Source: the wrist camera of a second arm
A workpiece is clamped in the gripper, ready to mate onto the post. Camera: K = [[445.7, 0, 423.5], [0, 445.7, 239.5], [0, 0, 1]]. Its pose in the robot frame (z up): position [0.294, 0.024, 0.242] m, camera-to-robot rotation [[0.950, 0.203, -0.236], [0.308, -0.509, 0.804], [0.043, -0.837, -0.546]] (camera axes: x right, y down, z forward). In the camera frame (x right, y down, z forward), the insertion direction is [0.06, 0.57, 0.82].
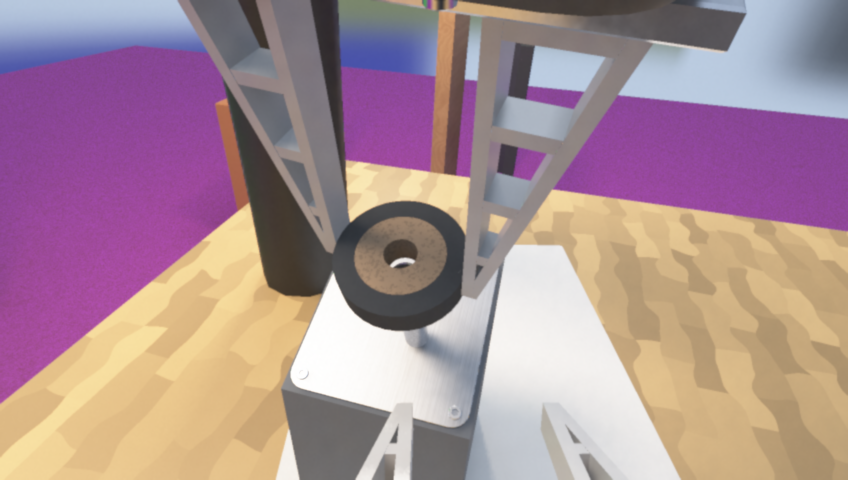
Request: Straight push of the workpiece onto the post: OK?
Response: Yes. It's lined up and straight, so push it straight on.
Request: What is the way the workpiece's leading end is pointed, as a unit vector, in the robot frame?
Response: [-0.02, 0.39, -0.92]
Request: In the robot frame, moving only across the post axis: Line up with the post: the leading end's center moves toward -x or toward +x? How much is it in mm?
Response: 0.0 mm
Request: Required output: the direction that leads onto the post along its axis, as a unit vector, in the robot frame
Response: [-0.02, 0.39, -0.92]
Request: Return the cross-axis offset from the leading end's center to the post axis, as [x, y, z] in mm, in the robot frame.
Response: [0.0, 0.0, 0.0]
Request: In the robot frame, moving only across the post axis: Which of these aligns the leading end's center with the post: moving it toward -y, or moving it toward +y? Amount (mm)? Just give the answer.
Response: 0.0 mm
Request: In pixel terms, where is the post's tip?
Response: (404, 272)
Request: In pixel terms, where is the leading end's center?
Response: (404, 271)
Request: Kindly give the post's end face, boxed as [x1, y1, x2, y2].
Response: [394, 263, 414, 281]
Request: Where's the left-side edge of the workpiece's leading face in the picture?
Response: (340, 284)
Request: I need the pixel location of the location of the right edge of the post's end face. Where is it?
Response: (413, 270)
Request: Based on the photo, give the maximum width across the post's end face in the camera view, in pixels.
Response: 20 px
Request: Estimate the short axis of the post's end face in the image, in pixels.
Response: 17 px
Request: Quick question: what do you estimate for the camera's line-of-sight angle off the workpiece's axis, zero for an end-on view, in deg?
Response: 31°
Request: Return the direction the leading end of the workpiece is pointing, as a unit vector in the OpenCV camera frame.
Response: [0.06, 0.57, 0.82]
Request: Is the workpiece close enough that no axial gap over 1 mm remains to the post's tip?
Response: yes
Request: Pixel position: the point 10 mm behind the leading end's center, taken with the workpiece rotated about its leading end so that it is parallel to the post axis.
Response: (400, 255)
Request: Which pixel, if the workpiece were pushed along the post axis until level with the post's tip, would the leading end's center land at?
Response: (404, 272)
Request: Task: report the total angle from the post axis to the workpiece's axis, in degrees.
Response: 0°
